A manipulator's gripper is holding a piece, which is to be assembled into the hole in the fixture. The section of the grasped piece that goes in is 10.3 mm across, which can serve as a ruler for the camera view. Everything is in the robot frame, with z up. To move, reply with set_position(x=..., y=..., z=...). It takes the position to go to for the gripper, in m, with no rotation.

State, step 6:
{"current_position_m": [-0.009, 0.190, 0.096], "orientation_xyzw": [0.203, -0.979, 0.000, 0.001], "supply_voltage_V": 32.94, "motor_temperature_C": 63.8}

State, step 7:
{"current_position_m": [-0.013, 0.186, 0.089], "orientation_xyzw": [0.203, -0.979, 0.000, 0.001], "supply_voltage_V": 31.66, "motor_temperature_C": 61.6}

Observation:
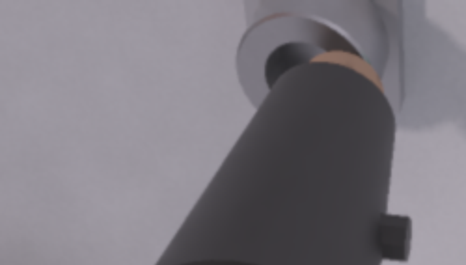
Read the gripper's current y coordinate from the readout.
0.186

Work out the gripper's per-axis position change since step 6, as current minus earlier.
[-0.004, -0.004, -0.007]
